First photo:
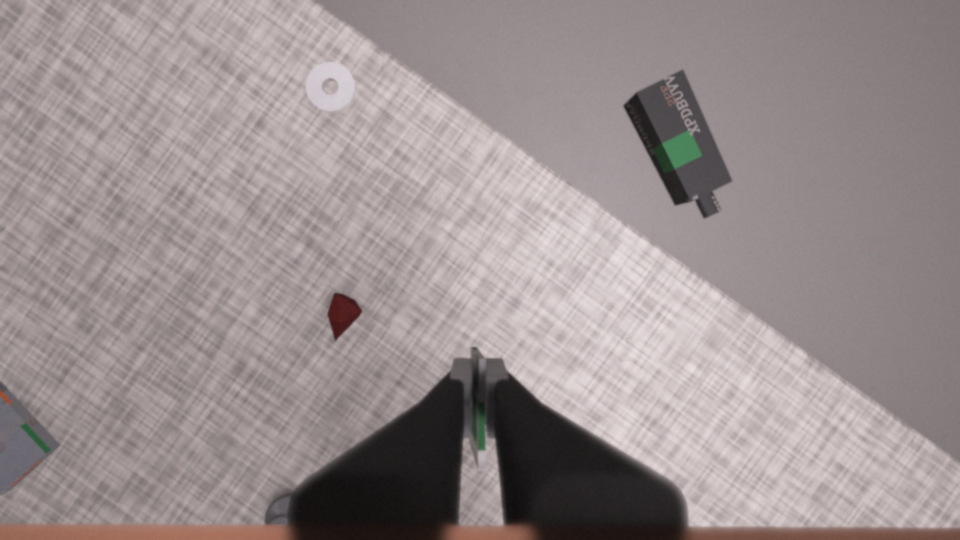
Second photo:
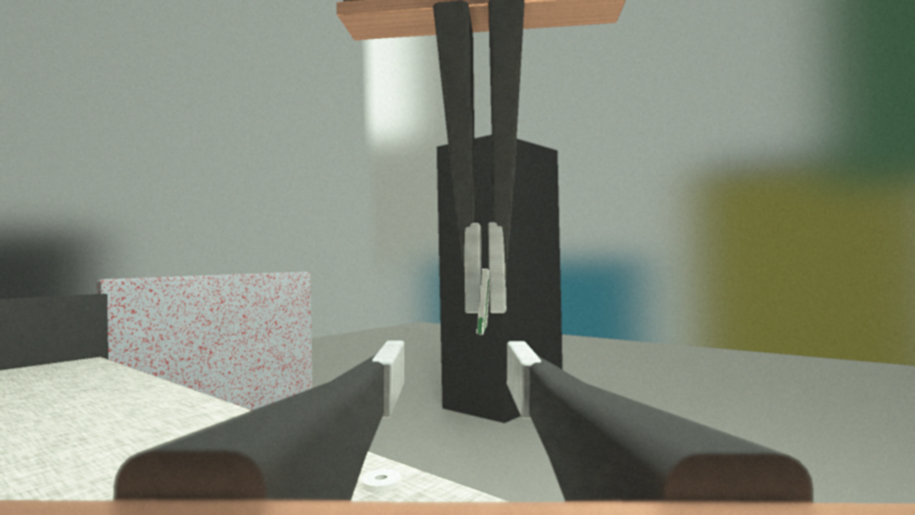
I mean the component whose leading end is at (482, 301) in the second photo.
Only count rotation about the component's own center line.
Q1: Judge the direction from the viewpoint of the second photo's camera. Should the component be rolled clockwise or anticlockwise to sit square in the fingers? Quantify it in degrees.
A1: 6 degrees anticlockwise
